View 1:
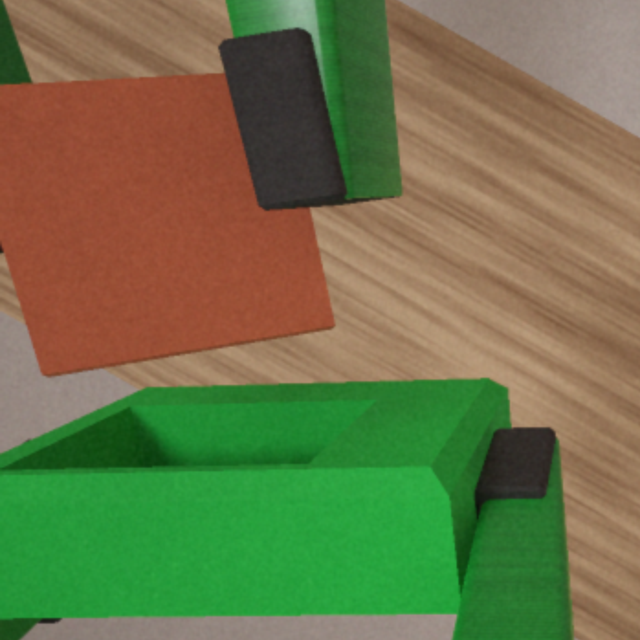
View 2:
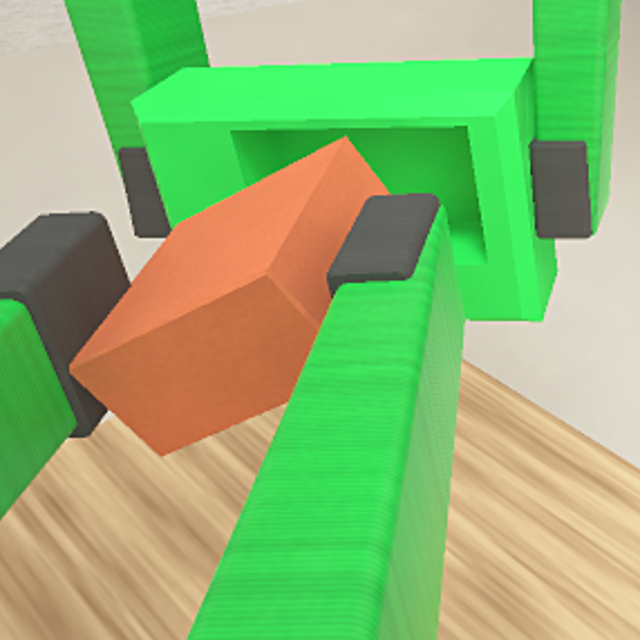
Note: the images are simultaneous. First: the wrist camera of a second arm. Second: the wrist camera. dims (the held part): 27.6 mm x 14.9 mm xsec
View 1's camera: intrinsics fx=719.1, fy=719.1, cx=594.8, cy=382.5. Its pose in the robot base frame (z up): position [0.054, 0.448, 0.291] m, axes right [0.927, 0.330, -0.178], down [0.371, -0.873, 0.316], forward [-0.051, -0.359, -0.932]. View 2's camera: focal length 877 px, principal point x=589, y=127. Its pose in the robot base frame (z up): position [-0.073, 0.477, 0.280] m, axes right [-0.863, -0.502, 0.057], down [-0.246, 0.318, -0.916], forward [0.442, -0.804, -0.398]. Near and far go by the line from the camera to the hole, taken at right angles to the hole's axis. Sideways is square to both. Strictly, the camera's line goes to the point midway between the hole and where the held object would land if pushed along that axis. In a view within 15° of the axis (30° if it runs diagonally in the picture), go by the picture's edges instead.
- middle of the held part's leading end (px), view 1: x=207, y=345
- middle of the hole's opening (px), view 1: x=207, y=431
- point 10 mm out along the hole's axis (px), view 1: x=191, y=351
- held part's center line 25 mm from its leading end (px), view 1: x=149, y=114
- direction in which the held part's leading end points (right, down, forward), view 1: [0.14, 0.97, 0.21]
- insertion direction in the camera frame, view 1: [0.04, 0.96, 0.28]
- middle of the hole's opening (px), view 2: x=360, y=198
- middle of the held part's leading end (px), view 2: x=296, y=222
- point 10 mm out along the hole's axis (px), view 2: x=332, y=235
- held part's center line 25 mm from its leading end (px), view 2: x=217, y=357
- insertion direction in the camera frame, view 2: [0.14, -0.41, 0.90]
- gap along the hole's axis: 11.4 mm
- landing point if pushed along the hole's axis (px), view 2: x=331, y=181
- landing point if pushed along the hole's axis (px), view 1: x=226, y=438
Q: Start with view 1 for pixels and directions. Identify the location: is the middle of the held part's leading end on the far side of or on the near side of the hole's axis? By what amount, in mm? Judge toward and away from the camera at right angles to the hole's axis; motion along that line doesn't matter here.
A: near side, 4.4 mm
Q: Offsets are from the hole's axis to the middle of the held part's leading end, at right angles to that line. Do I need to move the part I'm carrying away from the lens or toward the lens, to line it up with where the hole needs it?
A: I need to move it away from the lens.
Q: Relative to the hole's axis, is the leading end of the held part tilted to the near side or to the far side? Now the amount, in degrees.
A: near side, 6.3°
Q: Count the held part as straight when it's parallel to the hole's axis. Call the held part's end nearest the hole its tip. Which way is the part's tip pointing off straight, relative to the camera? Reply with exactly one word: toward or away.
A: toward
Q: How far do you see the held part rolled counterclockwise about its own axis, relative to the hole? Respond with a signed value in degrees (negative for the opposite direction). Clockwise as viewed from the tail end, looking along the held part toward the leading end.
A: 24.3
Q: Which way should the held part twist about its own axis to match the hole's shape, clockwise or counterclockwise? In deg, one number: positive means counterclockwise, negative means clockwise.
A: -24.3
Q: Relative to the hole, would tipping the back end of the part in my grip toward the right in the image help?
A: Yes
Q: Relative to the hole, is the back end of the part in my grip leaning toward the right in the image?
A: No
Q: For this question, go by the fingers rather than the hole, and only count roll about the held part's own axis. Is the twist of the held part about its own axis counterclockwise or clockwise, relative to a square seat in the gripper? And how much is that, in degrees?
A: counterclockwise, 24.3°
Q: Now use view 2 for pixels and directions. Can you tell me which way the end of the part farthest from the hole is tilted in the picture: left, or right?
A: Right
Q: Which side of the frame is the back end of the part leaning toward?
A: Right
